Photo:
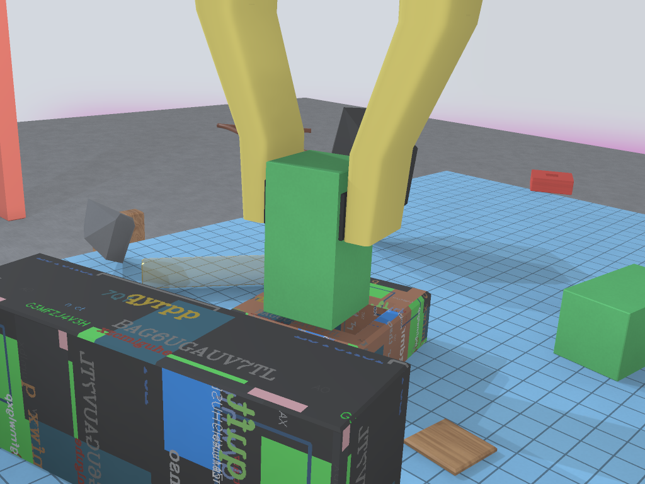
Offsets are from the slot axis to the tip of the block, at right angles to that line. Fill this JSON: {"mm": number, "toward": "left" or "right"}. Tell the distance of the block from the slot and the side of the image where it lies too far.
{"mm": 7, "toward": "left"}

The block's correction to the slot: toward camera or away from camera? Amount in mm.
Away from camera, 7 mm.
